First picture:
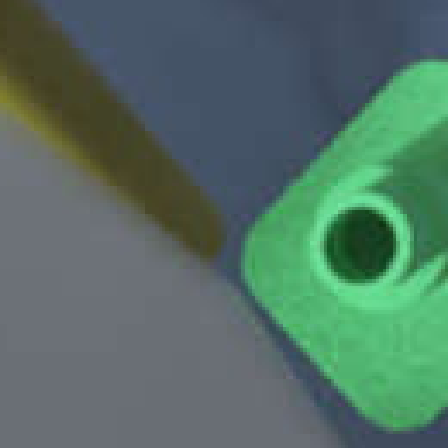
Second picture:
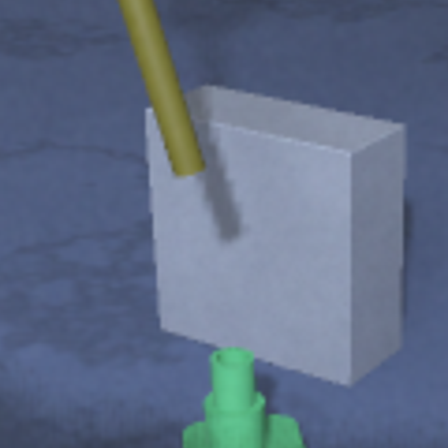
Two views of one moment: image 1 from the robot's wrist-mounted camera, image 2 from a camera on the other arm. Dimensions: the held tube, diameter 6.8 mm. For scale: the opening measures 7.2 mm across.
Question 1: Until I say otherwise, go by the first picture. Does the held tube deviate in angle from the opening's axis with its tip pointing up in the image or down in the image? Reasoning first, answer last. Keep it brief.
Tip at (182, 235)
30 mm back along its center line: (74, 122)
If it were straight, that would be at (74, 263)
The difference has a component of 140.3 px up in the image
At about 15.41 px/mm, that's 140.3 / 15.41 = 9.1 mm
Its tail end leans asin(9.1 / 30) = 18° that way, so its tip points down in the image
Final answer: Down
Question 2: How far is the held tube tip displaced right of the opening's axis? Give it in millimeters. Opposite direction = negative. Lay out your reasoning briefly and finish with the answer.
Tip at (182, 235), opening at (360, 245)
Gap along the axis ≈ 44.6 mm
Pushed straight in, it lands at (295, 207)
Its miss has a component of 65.8 px left
Scale that way ≈ 10.39 px/mm
Offset = 65.8 / 10.39 = 6.3 mm
Final answer: -6.3
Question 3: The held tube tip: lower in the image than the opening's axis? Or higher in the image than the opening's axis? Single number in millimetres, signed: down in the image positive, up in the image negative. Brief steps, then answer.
Tip at (182, 235), opening at (360, 245)
Gap along the axis ≈ 44.6 mm
Pushed straight in, it lands at (295, 207)
Its miss has a component of 38.0 px up in the image
Scale that way ≈ 10.98 px/mm
Offset = 38.0 / 10.98 = 3.5 mm
Final answer: -3.5
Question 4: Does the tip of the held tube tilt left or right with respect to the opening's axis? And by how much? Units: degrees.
Right, 2 degrees
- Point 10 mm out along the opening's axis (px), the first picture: (341, 252)
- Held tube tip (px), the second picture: (190, 172)
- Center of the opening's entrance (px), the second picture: (232, 357)
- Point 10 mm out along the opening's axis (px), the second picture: (230, 317)
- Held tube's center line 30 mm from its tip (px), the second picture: (144, 27)
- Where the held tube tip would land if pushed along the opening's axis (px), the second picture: (201, 363)
